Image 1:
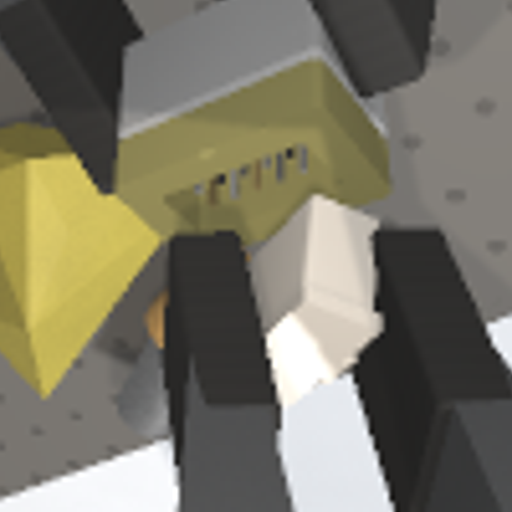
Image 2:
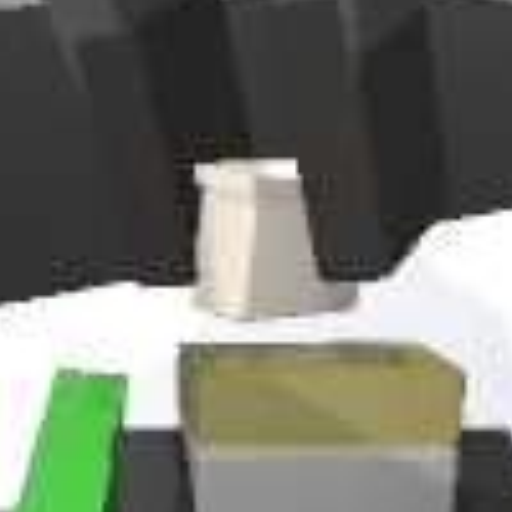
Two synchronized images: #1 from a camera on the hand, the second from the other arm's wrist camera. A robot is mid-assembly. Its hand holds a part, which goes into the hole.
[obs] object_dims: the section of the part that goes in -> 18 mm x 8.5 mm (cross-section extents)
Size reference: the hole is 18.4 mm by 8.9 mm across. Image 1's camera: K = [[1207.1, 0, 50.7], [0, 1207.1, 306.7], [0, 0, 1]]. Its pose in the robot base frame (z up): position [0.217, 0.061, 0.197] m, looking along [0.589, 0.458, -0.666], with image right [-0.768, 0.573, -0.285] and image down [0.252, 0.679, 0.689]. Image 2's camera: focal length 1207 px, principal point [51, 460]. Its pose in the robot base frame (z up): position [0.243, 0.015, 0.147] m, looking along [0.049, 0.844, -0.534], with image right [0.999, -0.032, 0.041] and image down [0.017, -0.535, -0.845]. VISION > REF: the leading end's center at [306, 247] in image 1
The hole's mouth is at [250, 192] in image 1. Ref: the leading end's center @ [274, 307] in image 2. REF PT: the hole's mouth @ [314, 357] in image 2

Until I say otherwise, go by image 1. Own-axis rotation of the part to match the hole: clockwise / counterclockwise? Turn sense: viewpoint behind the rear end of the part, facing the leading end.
clockwise

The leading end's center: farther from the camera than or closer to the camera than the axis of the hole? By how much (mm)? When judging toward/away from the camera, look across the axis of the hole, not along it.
farther, 5 mm

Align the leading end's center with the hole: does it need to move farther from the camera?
no

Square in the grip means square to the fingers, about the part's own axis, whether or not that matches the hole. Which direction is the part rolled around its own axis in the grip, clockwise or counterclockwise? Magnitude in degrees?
clockwise, 20 deg

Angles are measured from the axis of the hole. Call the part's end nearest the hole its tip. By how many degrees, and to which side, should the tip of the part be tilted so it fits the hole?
6° to the left
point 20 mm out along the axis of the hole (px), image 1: [250, 341]
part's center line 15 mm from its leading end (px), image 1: [295, 356]
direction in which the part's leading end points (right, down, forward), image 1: [0.20, -0.81, 0.55]
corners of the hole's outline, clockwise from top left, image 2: [220, 350], [388, 348], [414, 365], [234, 367]
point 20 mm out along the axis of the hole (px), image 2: [324, 163]
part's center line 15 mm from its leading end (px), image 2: [293, 169]
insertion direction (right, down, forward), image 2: [0.01, 0.96, 0.28]
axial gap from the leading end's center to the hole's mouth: 4 mm
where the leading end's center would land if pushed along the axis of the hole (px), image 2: [272, 344]
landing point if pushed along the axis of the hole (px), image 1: [305, 218]
